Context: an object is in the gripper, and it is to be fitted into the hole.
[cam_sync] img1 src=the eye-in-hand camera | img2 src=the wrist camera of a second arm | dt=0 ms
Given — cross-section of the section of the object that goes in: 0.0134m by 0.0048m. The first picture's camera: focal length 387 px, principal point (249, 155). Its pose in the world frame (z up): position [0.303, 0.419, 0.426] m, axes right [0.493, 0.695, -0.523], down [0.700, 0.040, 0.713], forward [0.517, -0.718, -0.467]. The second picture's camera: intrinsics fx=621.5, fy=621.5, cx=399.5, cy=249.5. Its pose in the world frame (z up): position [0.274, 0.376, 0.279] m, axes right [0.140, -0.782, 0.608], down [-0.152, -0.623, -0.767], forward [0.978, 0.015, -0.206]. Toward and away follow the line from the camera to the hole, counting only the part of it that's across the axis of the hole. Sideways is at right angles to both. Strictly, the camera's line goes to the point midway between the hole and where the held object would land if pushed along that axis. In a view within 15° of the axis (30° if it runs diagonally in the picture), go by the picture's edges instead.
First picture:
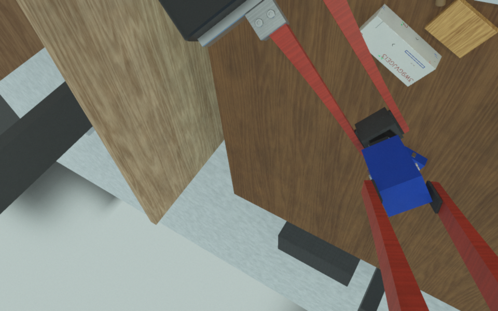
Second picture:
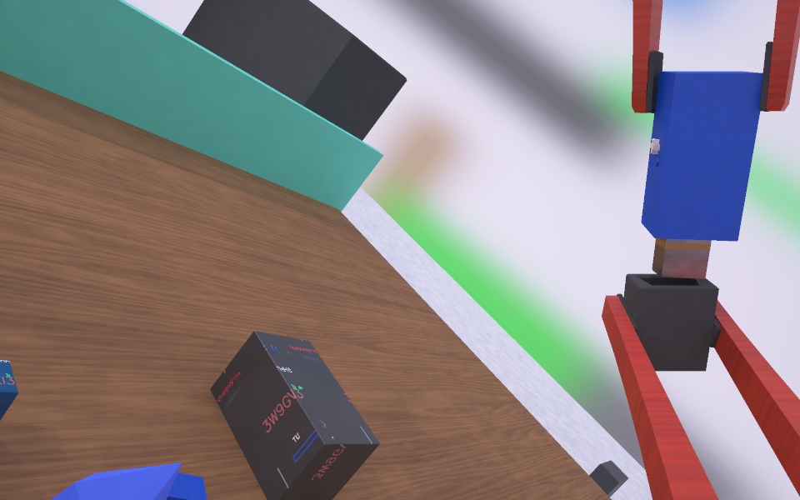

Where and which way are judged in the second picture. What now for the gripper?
Turn the object 7.2 degrees counterclockwise, as seen from its tail end. Shift the object 2.0 mm left and 1.2 mm closer to the camera. Then guide it straight in.
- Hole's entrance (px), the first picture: (382, 139)
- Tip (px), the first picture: (379, 143)
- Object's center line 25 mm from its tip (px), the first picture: (390, 166)
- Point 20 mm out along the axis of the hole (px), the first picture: (391, 157)
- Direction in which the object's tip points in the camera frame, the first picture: [0.08, -0.48, 0.87]
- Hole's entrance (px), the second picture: (671, 280)
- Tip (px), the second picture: (680, 275)
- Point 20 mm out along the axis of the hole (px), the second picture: (681, 205)
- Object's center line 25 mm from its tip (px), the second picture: (694, 181)
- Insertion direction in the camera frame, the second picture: [0.01, 0.95, 0.30]
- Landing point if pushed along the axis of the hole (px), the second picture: (679, 279)
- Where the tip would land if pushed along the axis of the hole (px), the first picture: (378, 142)

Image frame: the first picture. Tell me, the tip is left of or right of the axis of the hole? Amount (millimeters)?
2.3 mm left
